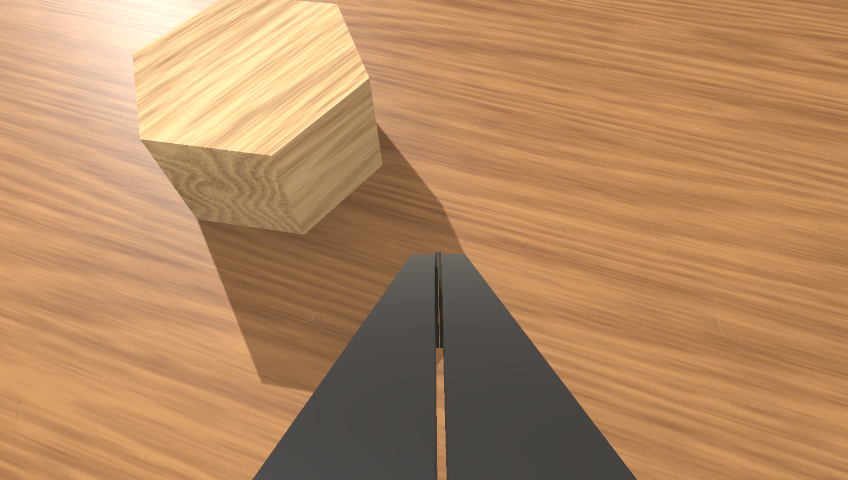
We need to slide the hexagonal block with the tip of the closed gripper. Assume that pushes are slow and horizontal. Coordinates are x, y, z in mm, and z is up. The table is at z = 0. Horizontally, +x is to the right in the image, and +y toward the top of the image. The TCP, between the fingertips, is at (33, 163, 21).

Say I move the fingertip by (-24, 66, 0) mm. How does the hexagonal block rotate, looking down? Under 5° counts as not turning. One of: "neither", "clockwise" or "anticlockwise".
anticlockwise
